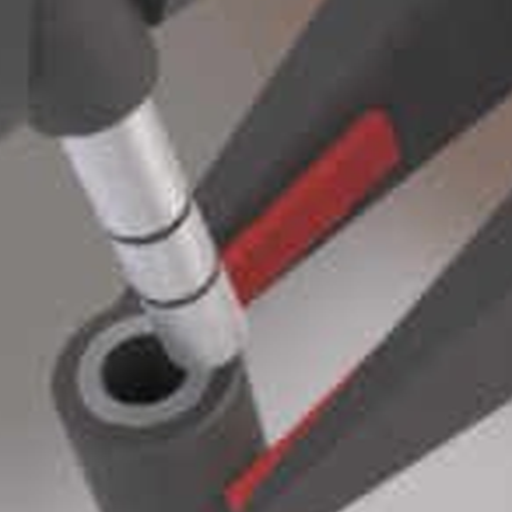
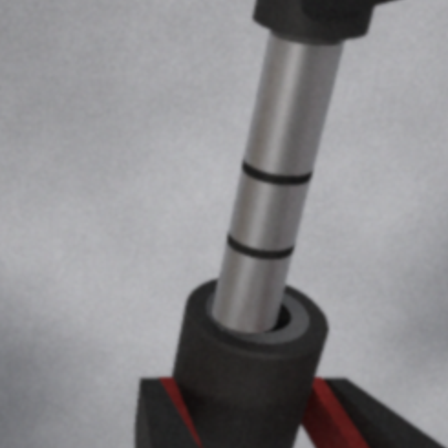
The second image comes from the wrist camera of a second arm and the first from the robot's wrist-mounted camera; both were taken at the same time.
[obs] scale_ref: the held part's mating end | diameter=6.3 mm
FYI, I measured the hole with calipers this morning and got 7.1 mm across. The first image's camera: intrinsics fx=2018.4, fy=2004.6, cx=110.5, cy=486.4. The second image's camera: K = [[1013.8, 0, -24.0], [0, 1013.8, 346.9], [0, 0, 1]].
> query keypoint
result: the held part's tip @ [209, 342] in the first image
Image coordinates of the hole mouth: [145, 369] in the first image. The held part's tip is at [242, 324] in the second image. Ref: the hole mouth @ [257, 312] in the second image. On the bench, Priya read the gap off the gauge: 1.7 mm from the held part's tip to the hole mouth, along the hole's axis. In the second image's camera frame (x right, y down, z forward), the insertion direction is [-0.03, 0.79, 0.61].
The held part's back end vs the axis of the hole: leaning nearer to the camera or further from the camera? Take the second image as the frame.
further
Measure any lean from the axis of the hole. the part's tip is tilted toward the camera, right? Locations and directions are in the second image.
yes
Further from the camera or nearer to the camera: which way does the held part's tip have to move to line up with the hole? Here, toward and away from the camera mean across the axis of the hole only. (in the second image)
further
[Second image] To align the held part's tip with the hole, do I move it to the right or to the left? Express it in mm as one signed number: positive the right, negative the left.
1.2
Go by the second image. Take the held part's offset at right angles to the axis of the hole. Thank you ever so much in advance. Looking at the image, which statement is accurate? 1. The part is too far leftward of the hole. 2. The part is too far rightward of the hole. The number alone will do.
1
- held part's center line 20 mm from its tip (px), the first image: [132, 177]
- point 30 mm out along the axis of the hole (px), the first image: [49, 96]
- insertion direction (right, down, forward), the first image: [0.22, 0.54, 0.81]
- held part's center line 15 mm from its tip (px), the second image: [272, 186]
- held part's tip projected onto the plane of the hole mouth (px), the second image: [238, 337]
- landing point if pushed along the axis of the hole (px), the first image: [213, 355]
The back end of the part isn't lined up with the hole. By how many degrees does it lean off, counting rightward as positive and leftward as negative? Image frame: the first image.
-5°
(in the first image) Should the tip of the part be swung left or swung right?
It should be swung left.
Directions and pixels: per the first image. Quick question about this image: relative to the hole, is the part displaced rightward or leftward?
It's displaced rightward.
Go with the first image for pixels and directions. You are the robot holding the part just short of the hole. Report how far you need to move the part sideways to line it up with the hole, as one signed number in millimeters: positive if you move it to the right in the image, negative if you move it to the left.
-5.2 mm
